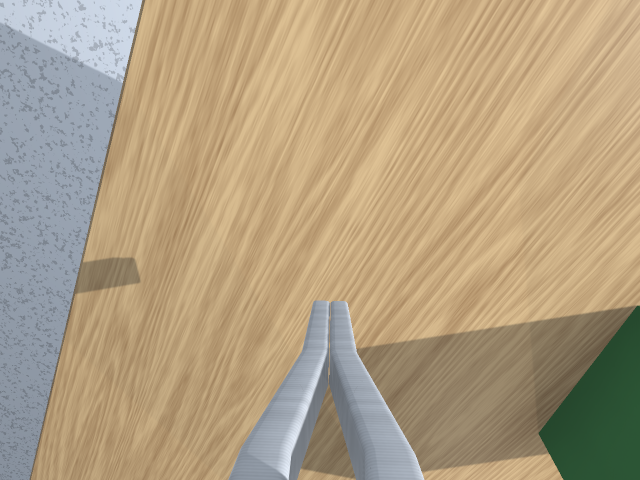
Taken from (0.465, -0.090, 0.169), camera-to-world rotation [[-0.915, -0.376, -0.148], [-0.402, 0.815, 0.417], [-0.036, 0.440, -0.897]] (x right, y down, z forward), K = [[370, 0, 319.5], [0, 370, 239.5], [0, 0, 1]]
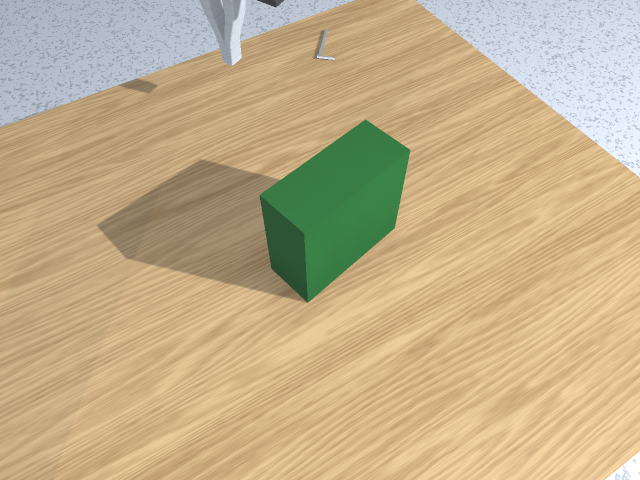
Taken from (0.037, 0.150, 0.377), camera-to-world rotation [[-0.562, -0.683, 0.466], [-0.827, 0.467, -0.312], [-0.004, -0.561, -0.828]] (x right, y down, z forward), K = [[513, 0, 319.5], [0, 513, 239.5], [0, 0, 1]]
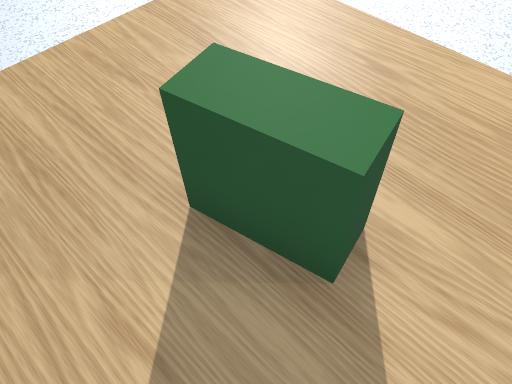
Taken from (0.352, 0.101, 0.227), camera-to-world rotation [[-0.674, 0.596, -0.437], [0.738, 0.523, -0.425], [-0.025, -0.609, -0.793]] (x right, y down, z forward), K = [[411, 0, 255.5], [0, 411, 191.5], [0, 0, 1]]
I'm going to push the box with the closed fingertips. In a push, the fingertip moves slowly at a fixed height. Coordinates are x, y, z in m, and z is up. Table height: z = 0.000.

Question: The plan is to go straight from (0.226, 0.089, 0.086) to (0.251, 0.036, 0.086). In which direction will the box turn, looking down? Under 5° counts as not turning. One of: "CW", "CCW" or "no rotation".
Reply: CW
